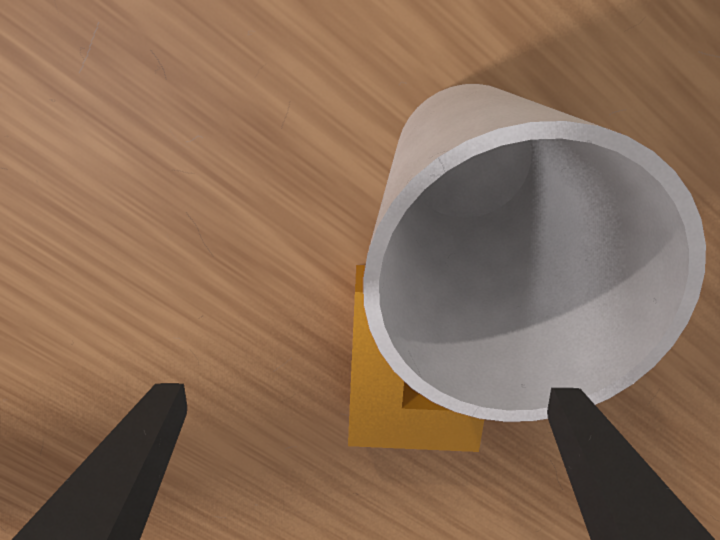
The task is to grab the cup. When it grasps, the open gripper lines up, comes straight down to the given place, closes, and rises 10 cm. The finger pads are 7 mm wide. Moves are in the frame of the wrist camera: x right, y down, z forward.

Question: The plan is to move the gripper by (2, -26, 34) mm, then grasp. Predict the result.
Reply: It's held firmly, and lifts cleanly.

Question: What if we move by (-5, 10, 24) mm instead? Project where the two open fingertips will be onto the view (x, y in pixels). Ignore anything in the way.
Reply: (195, 420) and (494, 424)
